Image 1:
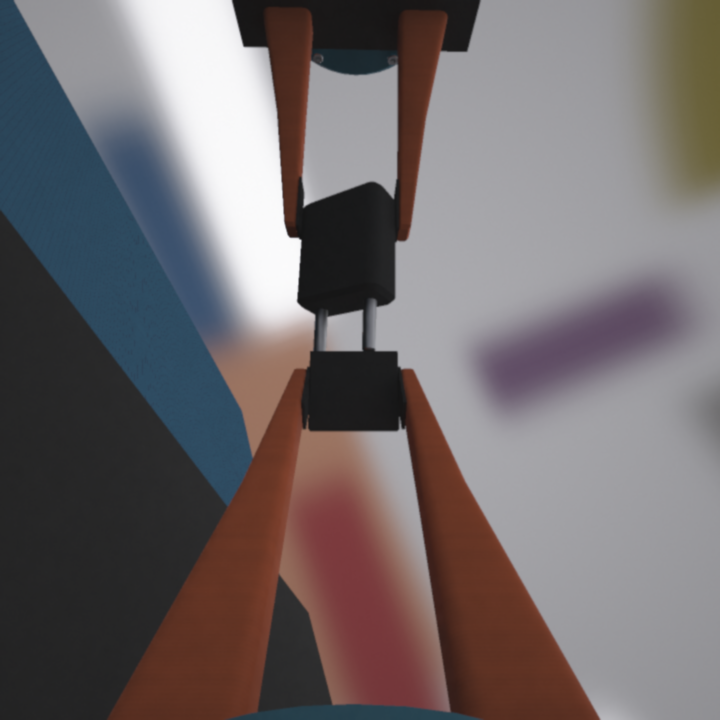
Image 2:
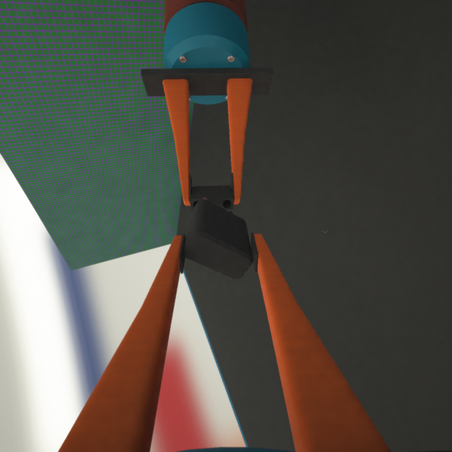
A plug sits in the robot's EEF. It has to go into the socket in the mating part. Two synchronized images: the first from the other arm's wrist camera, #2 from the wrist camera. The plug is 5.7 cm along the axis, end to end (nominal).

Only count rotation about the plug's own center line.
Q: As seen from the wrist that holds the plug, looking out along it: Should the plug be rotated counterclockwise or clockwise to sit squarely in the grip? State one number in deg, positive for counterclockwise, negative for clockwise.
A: 31
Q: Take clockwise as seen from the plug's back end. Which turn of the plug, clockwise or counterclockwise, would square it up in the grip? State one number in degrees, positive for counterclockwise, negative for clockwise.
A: 31
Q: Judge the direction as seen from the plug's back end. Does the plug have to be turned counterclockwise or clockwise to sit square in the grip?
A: Counterclockwise
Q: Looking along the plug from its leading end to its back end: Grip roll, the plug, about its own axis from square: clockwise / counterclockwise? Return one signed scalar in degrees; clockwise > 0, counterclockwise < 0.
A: -31
